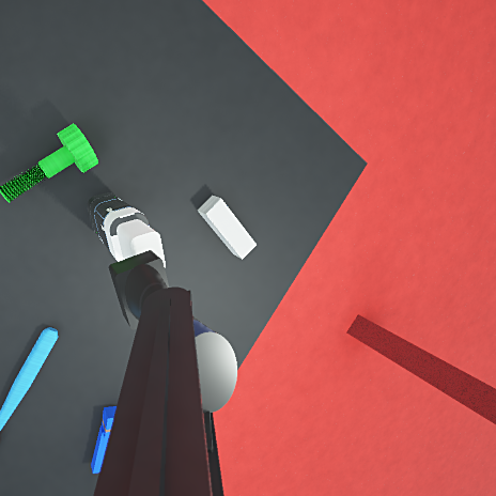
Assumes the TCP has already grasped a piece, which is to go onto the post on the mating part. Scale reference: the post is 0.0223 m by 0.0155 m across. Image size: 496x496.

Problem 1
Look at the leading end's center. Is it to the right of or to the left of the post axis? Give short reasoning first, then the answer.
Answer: Leading end at [137, 283], post at [148, 254]
Gap along the axis ≈ 10.4 mm
Pushed straight on, it lands at [131, 275]
Its miss has a component of 17.7 px left
Scale that way ≈ 1.93 px/mm
Offset = 17.7 / 1.93 = 9.2 mm
So: left
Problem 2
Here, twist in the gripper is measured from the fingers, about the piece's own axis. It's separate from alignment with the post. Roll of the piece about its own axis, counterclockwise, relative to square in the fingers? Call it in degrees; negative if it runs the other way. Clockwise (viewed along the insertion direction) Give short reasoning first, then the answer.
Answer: Across its leading end, its midline runs from [115, 292] to [158, 275]
Square in the fingers, that would run from [115, 292] to [158, 275]
So it's rolled about 0°
So: 0
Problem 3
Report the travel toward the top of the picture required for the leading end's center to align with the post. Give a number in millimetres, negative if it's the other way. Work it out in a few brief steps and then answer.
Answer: Leading end at [137, 283], post at [148, 254]
Gap along the axis ≈ 10.4 mm
Pushed straight on, it lands at [131, 275]
Its miss has a component of 18.4 px toward the bottom of the picture
Scale that way ≈ 1.88 px/mm
Offset = 18.4 / 1.88 = 9.8 mm
So: 9.8
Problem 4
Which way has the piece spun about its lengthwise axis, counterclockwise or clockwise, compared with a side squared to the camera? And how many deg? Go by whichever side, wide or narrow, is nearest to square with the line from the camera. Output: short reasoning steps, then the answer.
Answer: Across its leading end, its midline runs from [115, 292] to [158, 275]
Square to the camera, that would run from [119, 298] to [155, 269]
So it's rolled about 20° clockwise
So: 20 degrees clockwise
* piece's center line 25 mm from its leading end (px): [156, 307]
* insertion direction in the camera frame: [-0.35, -0.29, 0.89]
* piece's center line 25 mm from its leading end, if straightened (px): [156, 307]
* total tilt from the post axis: 0 degrees
